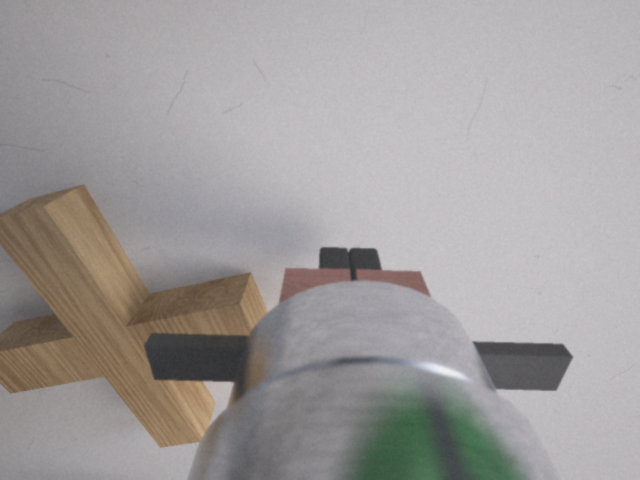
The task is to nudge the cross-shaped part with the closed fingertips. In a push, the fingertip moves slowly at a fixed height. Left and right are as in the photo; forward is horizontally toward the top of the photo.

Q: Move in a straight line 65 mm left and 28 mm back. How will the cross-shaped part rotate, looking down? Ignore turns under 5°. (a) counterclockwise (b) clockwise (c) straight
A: c

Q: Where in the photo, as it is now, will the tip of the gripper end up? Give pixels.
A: [202, 321]

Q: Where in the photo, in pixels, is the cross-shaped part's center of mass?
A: [127, 334]

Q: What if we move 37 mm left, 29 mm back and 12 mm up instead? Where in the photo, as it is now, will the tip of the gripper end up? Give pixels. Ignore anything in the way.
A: [257, 342]
